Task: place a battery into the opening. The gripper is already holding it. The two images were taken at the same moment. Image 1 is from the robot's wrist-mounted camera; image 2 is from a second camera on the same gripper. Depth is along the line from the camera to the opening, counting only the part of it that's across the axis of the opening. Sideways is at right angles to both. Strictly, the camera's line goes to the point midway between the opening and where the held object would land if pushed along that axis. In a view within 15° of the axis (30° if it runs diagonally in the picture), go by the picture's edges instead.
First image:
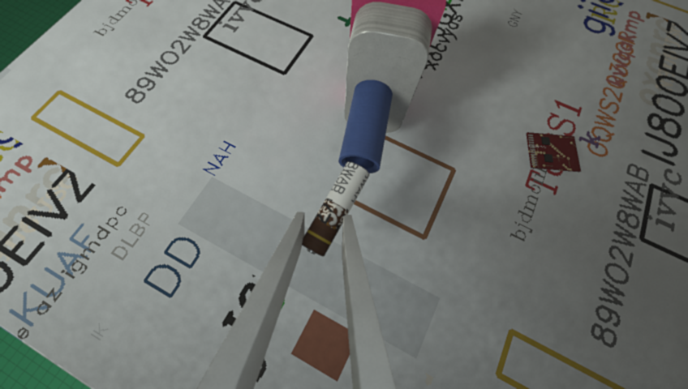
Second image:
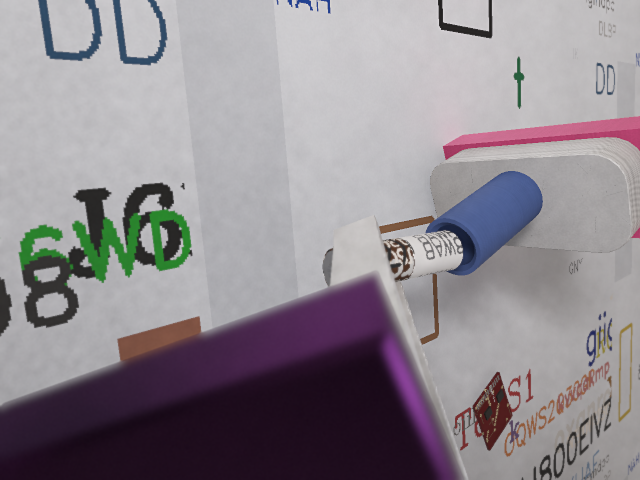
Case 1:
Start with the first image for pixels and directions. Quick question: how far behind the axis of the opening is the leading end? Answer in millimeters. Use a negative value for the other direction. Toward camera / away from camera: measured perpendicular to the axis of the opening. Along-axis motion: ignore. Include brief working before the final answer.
The first image: leading end at (358, 168), opening at (359, 164)
The second image: leading end at (448, 250), opening at (451, 247)
Let g be the gap along the axis, d the offset away from the first image's camera, and s the offset to the right in the first image
s ≈ 0.1 mm
In the first image it looks 2.1 mm out along the axis: 0.91 g + 0.41 d = 2.1
In the second image it looks 0.0 mm across the axis (down is positive): -0.58 d + 0.81 s = 0.0
Solving: g = 2.2 mm, d = 0.1 mm
Final answer: 0.1

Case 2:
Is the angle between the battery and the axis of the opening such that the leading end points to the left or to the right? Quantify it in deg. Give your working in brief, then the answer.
Leading end at (358, 168)
50 mm back along its center line: (311, 250)
If it were straight, that would be at (340, 260)
The difference has a component of 30.5 px to the left
At about 1.98 px/mm, that's 30.5 / 1.98 = 15.4 mm
Its rear end leans asin(15.4 / 50) = 18° that way, so its leading end points to the right
Final answer: 18 degrees right

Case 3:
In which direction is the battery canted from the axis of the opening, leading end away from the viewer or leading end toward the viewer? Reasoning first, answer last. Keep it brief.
If it were straight, the battery would be seen about 67° from end-on
It's seen about 75° from end-on
Its rear end leans 75 - 67 = 8° away from the viewer, so its leading end points toward the viewer
Final answer: toward
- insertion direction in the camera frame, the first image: [0.20, -0.93, 0.31]
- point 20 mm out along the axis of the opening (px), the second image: (419, 273)
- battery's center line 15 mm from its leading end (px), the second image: (417, 255)
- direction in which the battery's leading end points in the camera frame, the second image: [0.83, -0.12, 0.54]
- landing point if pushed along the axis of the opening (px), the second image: (451, 247)
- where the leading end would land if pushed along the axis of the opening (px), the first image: (359, 165)

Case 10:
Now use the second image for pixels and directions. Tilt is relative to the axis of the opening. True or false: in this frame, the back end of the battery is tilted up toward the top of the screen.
True

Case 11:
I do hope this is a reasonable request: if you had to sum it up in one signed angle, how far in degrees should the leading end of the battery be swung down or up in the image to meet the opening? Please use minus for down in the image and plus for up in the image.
+19°
